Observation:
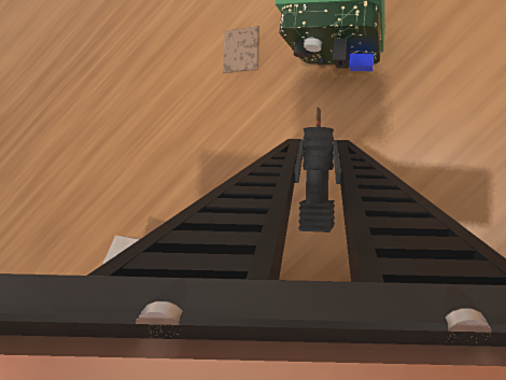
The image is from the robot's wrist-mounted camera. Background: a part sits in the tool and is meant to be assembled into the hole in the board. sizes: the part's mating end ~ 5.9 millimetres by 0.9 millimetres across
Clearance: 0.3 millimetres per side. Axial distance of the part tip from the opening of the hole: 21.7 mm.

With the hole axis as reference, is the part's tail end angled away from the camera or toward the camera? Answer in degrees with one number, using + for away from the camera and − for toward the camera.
-2

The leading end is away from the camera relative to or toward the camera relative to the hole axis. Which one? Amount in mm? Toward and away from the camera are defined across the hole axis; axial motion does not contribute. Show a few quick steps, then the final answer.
Leading end at (318, 108), hole at (340, 64)
Gap along the axis ≈ 21.7 mm
Pushed straight in, it lands at (324, 54)
Its miss has a component of 8.6 px toward the camera
Scale that way ≈ 0.91 px/mm
Offset = 8.6 / 0.91 = 9.5 mm
=> Toward, 9.5 mm

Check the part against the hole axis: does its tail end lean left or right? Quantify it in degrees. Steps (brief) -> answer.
Leading end at (318, 108)
30 mm back along its center line: (317, 190)
If it were straight, that would be at (310, 189)
The difference has a component of 7.2 px right
At about 2.77 px/mm, that's 7.2 / 2.77 = 2.6 mm
Its tail end leans asin(2.6 / 30) = 5° that way, so its leading end points left
=> Right, 5°

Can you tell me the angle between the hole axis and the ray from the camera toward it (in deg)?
70°

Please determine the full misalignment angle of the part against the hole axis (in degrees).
5°
